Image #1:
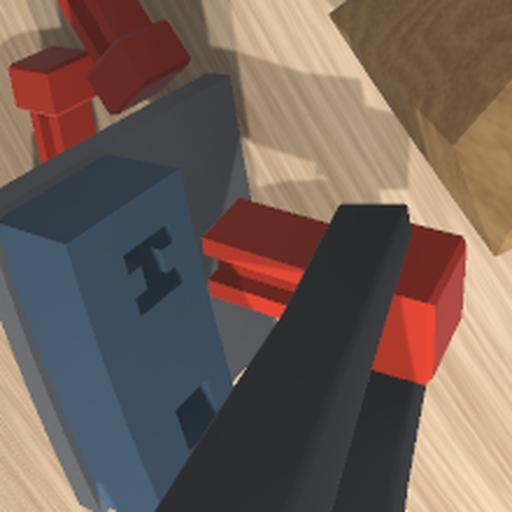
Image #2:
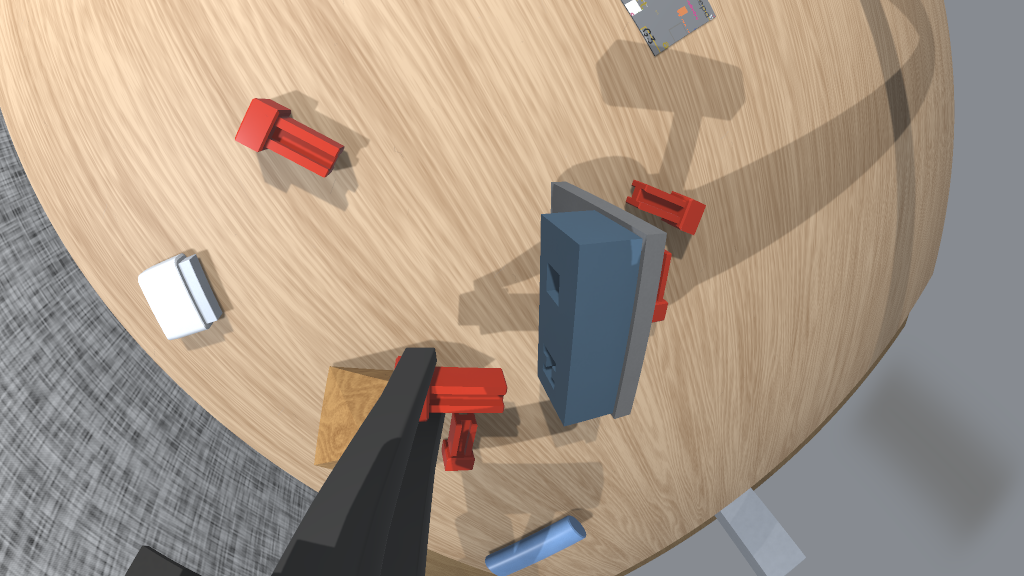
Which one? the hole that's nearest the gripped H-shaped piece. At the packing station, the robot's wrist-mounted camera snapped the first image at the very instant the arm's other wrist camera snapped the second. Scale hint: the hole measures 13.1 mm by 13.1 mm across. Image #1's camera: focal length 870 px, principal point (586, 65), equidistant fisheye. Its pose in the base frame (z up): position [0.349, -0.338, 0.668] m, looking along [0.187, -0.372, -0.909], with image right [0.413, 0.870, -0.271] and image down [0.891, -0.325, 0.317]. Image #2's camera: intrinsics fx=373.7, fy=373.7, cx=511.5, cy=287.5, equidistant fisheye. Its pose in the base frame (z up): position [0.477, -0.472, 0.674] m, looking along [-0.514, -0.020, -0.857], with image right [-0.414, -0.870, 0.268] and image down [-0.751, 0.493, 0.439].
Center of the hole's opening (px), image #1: (154, 269)
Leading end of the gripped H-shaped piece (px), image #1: (222, 245)
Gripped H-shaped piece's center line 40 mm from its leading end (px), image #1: (440, 309)
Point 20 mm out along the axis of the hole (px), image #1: (237, 291)
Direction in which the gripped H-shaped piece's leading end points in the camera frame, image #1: [-0.97, -0.20, 0.11]
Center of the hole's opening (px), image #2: (548, 366)
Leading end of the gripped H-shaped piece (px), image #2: (503, 390)
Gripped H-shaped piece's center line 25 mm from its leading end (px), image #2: (438, 389)
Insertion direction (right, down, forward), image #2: [0.96, -0.14, 0.23]
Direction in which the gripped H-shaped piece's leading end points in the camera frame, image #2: [0.97, 0.06, 0.22]
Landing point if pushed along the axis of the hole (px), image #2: (547, 381)
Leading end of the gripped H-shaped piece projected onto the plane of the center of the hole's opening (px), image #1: (147, 227)
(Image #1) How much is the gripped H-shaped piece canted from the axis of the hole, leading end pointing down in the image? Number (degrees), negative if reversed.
-4
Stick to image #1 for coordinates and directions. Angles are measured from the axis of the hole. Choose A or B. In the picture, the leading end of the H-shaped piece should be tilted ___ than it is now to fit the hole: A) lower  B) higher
A
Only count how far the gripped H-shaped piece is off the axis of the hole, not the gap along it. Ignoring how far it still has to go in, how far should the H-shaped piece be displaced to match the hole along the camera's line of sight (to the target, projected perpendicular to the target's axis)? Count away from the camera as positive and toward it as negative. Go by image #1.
+4.4 mm
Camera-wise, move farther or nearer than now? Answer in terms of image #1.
Farther
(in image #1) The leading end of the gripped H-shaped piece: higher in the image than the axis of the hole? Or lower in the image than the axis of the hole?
Higher
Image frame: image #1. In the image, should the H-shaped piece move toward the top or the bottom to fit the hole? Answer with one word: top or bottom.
bottom
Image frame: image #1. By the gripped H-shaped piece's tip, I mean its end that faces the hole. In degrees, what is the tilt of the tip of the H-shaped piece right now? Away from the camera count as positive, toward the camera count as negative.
-10°
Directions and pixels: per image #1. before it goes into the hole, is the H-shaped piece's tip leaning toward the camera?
yes
